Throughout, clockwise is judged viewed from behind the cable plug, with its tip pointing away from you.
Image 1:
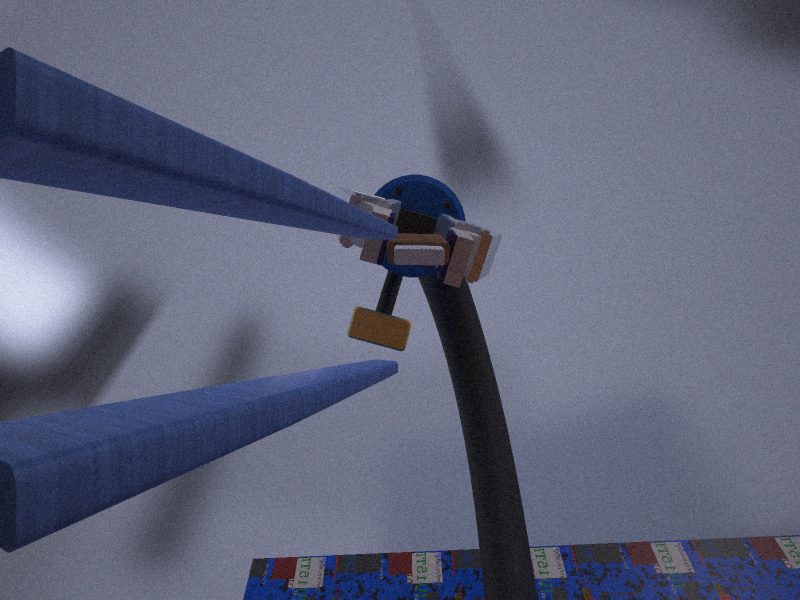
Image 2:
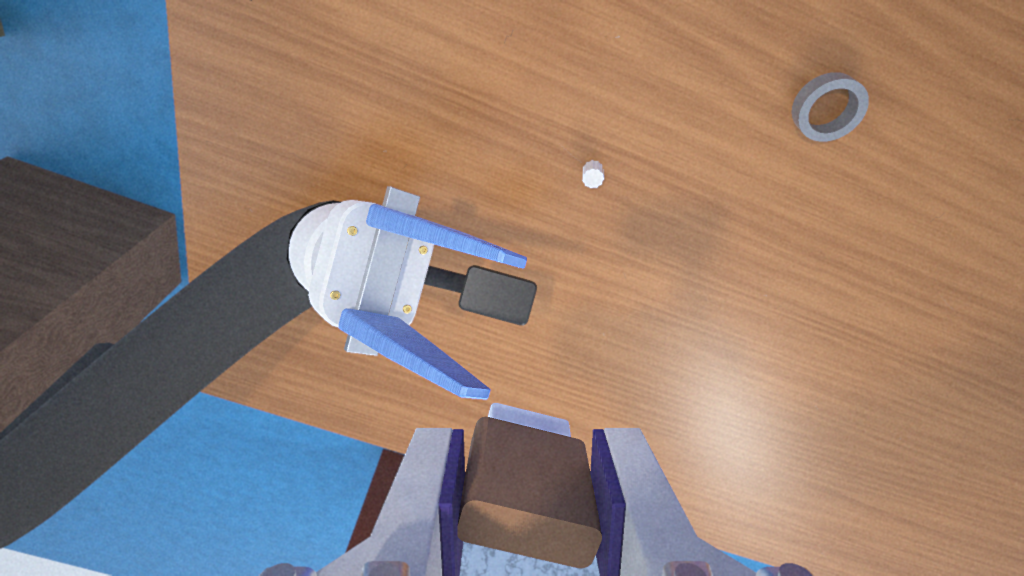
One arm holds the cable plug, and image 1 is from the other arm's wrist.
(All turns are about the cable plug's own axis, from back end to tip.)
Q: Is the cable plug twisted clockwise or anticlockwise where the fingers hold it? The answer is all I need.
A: Clockwise

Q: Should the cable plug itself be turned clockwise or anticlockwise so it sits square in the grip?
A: Anticlockwise
